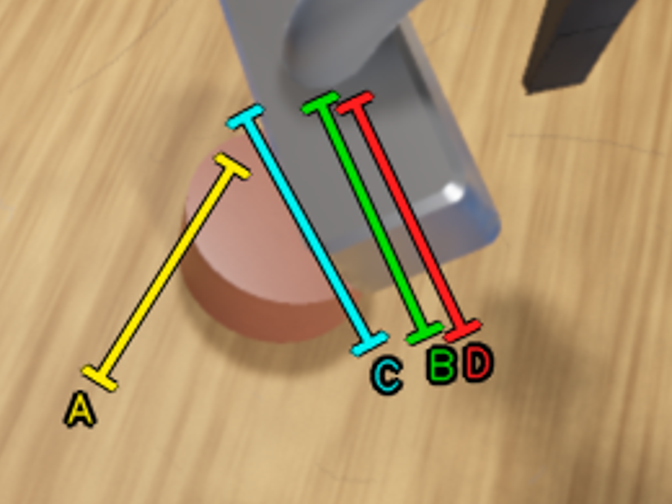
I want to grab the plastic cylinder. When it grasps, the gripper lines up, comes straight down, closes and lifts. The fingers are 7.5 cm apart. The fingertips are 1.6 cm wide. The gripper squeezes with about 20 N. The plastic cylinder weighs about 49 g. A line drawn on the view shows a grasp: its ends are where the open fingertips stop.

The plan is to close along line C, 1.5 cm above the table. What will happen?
It's held firmly, and lifts cleanly.
